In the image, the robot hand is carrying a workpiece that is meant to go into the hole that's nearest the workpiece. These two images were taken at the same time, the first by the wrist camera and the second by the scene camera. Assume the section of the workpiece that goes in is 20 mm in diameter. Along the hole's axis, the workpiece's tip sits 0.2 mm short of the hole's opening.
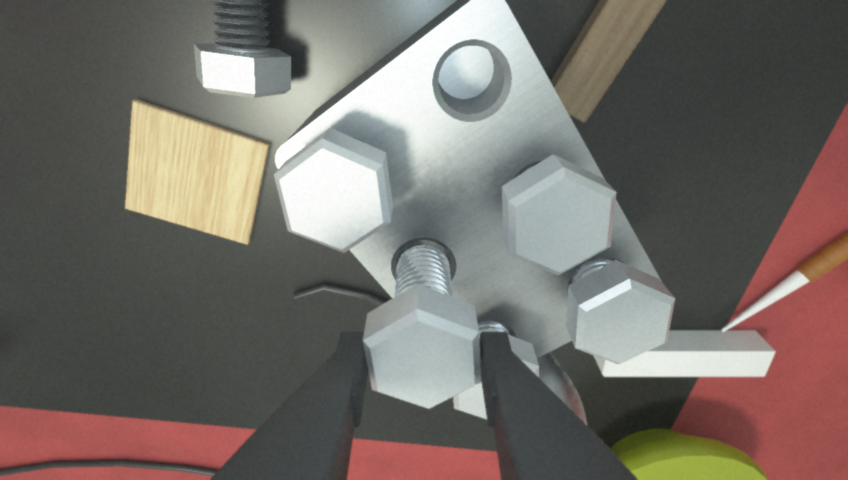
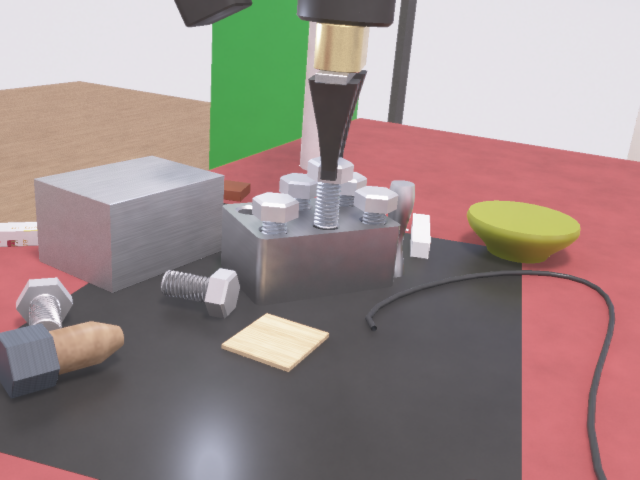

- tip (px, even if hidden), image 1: [423, 267]
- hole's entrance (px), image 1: [423, 266]
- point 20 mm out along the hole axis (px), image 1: [423, 297]
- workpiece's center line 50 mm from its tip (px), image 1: [423, 359]
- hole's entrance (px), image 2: [325, 225]
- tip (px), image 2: [325, 224]
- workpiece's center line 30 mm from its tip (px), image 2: [328, 189]
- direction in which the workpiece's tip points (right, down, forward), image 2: [-0.08, 0.94, 0.34]
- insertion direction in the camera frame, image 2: [-0.08, 0.94, 0.34]
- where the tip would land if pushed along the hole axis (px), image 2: [325, 225]
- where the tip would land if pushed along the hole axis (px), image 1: [423, 266]
